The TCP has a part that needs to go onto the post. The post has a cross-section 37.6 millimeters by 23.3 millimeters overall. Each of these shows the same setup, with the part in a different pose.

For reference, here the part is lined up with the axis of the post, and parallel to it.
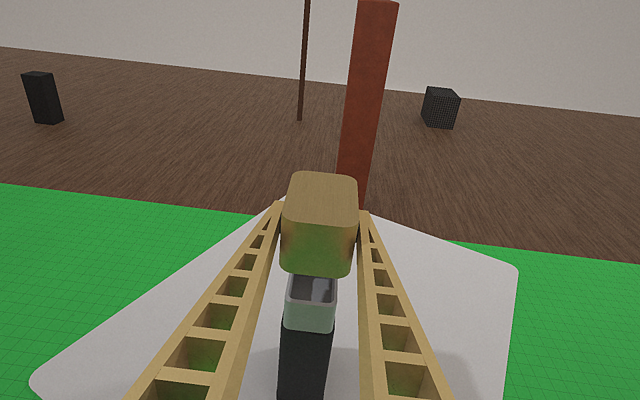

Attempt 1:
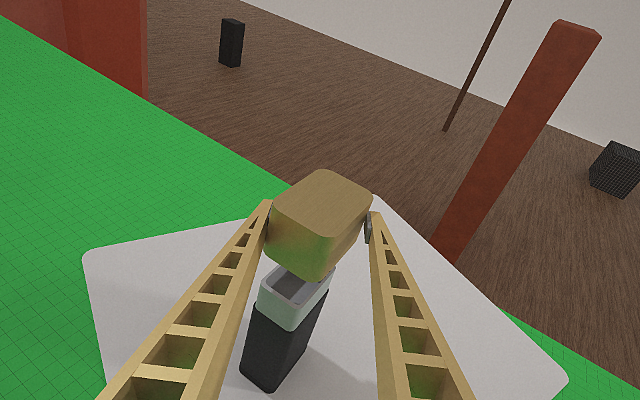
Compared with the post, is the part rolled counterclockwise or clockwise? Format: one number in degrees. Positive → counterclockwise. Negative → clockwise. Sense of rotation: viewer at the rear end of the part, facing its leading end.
0
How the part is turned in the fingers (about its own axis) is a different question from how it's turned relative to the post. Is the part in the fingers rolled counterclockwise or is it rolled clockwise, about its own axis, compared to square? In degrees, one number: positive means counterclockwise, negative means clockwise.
-27
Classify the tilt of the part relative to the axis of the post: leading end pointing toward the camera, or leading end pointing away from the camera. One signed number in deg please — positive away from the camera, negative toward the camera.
0
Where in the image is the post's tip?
(300, 274)
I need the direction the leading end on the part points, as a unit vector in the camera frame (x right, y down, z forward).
[-0.23, 0.79, 0.57]
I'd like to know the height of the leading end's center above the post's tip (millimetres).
22 mm

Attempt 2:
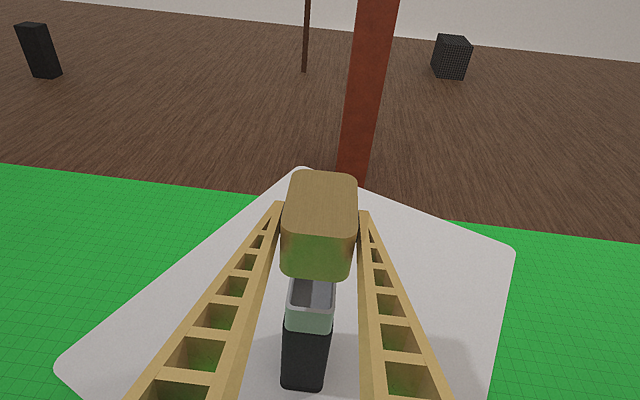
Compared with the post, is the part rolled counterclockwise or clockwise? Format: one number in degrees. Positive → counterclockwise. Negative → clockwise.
0
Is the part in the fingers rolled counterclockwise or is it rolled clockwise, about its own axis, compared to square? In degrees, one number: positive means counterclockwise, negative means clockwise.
0
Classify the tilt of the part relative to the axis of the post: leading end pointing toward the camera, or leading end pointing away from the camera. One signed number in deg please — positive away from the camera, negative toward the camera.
0
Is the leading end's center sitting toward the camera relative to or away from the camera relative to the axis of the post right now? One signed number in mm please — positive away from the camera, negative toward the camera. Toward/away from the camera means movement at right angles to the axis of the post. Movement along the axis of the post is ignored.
0
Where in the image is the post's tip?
(313, 280)
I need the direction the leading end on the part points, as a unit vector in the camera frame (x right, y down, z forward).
[-0.07, 0.79, 0.61]
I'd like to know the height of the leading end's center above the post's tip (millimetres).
26 mm

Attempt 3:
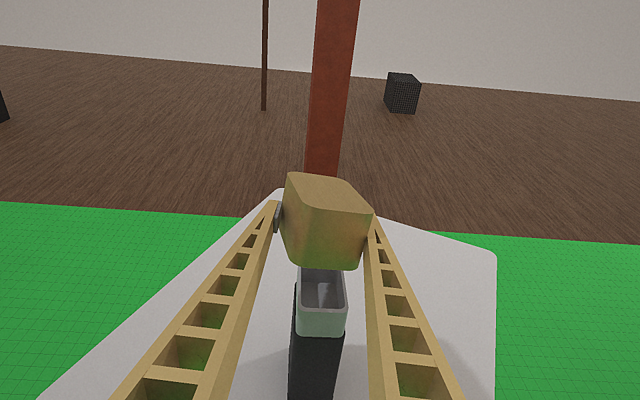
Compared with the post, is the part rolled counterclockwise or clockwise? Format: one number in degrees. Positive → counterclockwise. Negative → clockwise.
+10
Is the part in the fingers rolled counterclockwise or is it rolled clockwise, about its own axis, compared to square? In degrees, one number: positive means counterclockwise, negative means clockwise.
+17
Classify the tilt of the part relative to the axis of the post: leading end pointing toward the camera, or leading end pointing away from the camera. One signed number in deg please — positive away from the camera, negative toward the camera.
-12
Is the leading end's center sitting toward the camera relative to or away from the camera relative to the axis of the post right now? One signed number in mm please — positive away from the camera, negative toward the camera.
-4
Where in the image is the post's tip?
(321, 282)
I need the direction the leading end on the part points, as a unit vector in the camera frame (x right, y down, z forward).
[-0.21, 0.92, 0.33]
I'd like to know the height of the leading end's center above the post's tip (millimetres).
27 mm

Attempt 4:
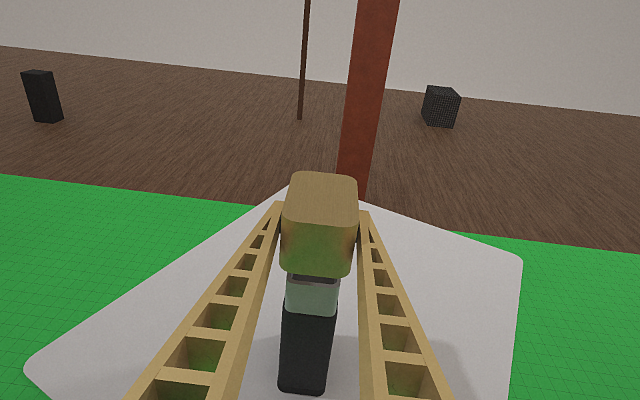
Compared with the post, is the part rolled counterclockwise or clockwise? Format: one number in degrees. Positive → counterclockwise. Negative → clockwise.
0
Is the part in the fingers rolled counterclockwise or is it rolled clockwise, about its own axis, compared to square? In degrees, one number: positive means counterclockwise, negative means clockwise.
0
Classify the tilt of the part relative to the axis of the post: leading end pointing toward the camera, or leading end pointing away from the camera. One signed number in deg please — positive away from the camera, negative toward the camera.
0
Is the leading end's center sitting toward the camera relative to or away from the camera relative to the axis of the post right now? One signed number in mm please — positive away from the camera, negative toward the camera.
0
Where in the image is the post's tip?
(315, 257)
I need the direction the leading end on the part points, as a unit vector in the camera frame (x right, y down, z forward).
[-0.09, 0.86, 0.50]
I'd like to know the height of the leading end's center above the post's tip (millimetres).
8 mm
